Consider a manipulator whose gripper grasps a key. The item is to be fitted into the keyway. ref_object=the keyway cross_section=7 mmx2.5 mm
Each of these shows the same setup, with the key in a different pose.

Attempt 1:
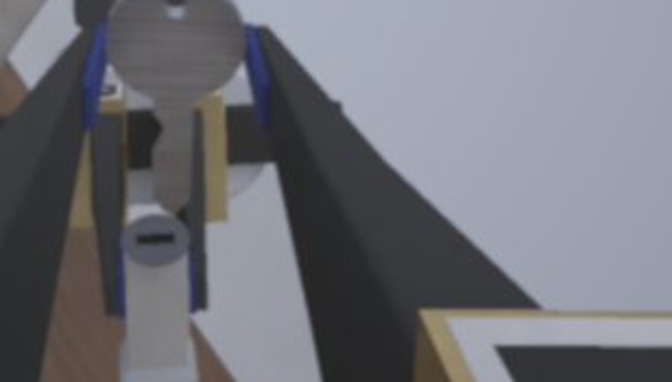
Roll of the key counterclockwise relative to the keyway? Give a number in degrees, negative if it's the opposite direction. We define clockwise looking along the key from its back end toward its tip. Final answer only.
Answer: -4

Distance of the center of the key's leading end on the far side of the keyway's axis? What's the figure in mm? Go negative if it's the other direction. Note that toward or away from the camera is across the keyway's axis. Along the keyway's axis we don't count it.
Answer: -1.5

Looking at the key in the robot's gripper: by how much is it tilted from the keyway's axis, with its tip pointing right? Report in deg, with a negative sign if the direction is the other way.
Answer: -2

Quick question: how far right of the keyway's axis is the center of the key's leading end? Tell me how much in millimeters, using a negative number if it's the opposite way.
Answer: 2.8

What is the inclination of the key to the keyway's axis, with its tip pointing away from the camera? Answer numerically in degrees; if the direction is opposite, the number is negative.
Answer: 8

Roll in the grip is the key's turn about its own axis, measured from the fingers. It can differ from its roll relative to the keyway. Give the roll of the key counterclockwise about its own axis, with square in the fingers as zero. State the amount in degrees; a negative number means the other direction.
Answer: 0

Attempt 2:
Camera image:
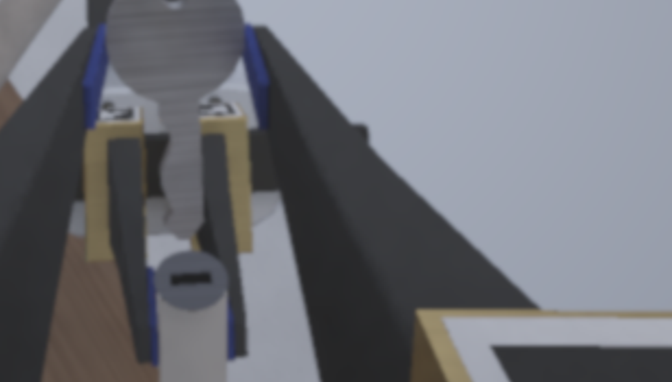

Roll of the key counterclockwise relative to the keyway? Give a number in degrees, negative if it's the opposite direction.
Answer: 3

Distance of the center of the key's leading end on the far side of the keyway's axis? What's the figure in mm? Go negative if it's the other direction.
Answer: -0.2

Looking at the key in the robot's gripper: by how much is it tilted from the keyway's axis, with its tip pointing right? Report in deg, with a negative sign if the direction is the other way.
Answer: 1

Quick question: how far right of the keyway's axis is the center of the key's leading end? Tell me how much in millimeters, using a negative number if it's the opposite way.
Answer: -1.2

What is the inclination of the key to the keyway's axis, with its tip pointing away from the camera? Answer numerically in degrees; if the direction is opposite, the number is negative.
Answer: -3

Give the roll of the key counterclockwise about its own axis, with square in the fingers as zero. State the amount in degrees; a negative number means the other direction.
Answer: 8

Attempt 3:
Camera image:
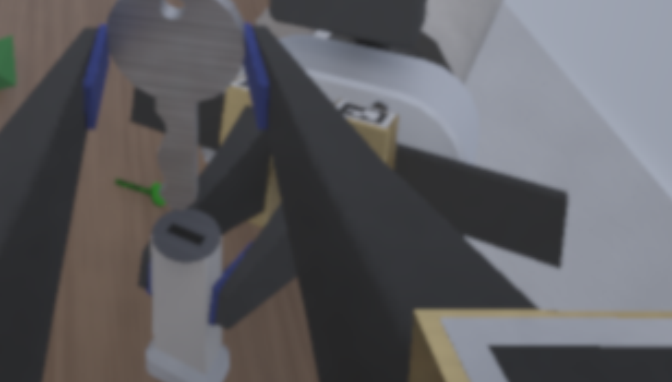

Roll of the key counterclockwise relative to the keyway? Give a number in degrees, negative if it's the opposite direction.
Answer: 16

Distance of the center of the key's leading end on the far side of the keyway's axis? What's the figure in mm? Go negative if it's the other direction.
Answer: -0.6

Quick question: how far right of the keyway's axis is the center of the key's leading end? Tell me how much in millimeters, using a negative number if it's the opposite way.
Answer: -1.3

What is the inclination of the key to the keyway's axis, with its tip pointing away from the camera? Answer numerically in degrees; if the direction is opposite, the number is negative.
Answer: 8

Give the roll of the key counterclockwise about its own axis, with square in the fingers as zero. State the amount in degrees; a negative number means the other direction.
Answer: -13

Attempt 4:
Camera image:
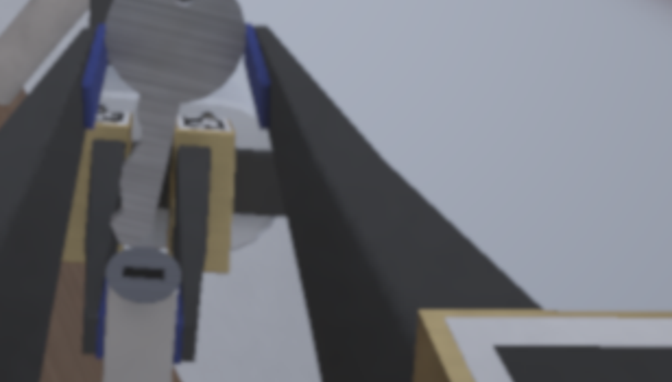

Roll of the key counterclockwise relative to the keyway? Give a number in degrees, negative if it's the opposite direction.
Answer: 0

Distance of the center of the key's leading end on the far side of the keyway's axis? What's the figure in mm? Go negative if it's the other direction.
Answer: -2.7

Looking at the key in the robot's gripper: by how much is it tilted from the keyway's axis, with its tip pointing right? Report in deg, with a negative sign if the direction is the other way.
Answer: -9

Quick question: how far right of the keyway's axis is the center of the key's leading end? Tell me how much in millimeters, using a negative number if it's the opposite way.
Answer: -3.1

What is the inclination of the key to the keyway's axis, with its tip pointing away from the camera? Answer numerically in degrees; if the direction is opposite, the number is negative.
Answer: -6

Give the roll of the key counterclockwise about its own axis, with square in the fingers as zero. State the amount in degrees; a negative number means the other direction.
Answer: 1

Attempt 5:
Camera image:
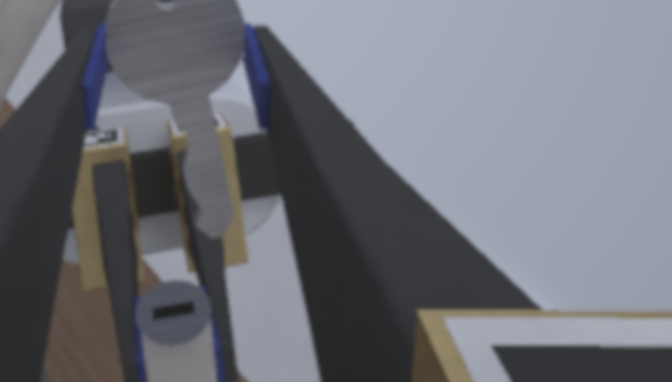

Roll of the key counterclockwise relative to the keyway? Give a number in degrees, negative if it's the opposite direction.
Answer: -1

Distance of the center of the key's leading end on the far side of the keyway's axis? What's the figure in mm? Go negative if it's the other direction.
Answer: 1.7

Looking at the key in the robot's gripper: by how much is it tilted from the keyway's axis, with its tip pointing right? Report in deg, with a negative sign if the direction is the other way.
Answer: 5

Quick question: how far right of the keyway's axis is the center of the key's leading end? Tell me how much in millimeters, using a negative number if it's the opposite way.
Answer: 8.7

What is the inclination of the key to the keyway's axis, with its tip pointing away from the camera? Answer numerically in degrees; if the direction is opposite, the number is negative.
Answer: -4

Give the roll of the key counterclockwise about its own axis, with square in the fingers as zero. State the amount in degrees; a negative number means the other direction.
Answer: 6

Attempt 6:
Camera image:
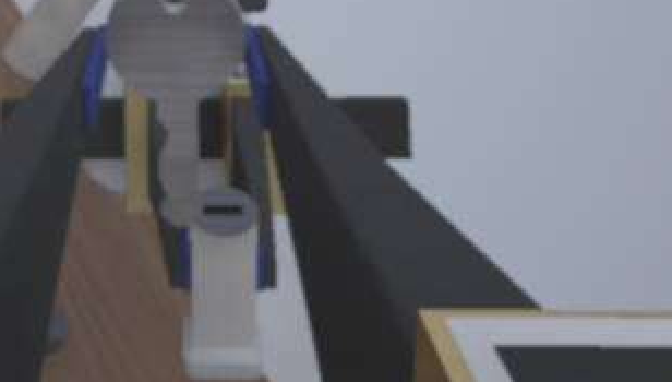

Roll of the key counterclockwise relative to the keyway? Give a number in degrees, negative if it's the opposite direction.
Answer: -1

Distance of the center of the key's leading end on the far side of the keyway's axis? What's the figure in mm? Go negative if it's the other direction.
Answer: -3.6

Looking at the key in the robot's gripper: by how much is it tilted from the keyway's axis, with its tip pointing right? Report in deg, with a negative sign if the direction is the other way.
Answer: 1

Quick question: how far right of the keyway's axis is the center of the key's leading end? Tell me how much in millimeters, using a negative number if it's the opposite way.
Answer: -7.4

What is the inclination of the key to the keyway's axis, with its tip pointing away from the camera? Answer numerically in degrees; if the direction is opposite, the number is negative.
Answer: 3

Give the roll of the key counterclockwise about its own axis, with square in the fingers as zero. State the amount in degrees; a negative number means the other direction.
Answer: -1

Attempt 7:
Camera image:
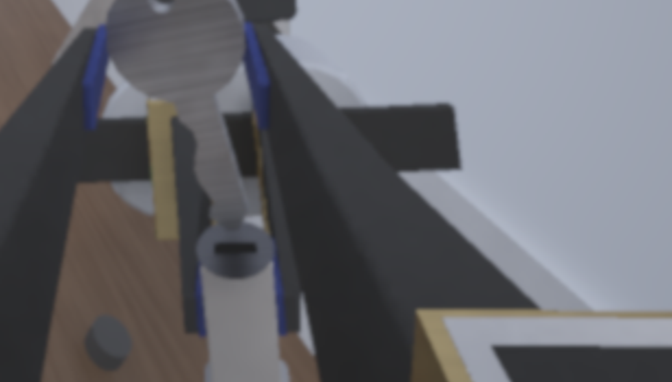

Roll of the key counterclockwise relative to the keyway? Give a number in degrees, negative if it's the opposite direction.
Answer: -5

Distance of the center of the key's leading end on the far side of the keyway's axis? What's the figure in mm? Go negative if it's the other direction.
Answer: 3.1

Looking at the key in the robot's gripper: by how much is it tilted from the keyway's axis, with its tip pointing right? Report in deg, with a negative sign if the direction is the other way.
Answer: 11

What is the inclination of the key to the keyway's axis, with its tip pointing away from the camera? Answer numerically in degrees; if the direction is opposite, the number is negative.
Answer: 0

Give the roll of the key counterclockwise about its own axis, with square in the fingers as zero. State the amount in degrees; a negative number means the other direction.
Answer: -9

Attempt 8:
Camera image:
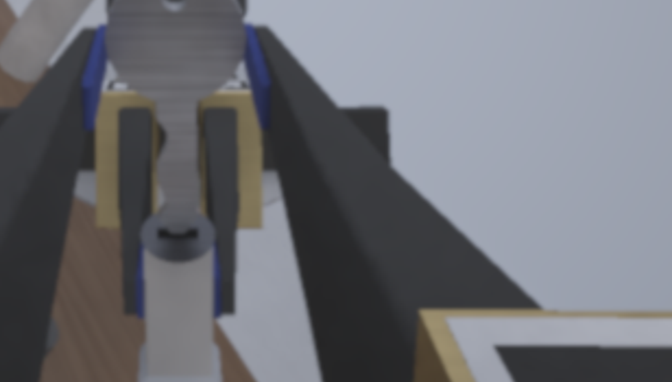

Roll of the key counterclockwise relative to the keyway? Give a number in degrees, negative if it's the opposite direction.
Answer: 0

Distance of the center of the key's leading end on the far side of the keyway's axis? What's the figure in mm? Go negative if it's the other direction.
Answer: 0.0

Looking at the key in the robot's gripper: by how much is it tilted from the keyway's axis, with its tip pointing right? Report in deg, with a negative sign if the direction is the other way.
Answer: 0

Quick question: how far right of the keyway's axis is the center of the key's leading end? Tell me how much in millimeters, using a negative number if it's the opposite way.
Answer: 0.0

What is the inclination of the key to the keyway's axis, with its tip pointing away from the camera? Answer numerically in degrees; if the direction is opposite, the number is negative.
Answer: 0

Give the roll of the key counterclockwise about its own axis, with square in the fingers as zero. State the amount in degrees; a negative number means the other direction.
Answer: 0
